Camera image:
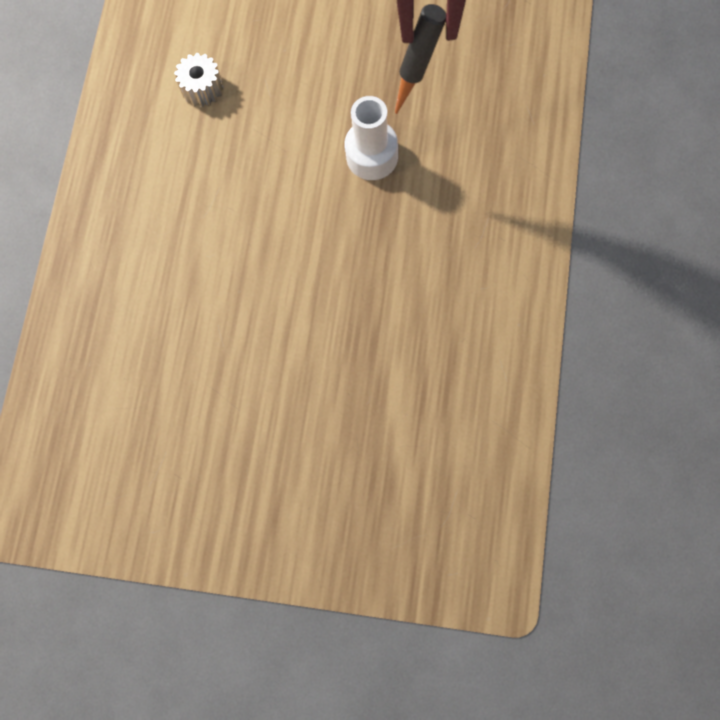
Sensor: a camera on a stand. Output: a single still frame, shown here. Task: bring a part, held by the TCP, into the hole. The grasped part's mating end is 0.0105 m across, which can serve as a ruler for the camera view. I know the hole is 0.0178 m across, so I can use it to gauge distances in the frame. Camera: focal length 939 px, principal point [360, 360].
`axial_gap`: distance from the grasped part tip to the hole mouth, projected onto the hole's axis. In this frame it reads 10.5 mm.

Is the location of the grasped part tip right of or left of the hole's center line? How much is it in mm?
right, 17 mm
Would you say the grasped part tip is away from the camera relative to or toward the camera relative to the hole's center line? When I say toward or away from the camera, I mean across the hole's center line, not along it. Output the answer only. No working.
toward
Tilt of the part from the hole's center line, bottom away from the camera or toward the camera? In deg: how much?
toward, 8°
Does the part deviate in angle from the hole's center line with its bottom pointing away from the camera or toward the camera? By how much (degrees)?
toward, 8°
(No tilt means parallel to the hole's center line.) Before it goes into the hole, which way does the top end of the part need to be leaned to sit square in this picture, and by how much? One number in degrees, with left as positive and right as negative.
15°
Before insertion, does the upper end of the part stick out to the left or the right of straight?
right
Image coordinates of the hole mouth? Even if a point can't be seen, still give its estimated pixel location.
[369, 112]
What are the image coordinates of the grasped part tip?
[396, 112]
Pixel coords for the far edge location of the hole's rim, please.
[368, 99]
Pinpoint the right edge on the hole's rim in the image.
[382, 111]
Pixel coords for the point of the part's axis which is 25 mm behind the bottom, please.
[406, 85]
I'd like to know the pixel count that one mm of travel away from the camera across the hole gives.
1.4
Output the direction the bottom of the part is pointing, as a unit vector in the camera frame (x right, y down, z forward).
[-0.22, 0.41, 0.89]
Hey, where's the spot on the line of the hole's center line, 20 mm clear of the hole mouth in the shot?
[367, 95]
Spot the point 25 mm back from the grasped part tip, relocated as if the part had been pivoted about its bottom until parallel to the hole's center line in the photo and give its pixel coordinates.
[395, 90]
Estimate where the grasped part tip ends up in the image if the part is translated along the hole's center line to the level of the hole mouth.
[396, 121]
